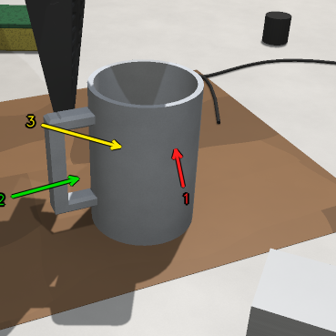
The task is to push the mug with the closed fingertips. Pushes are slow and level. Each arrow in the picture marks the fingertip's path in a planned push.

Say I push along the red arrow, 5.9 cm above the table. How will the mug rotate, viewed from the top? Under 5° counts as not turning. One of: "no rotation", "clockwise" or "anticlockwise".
anticlockwise
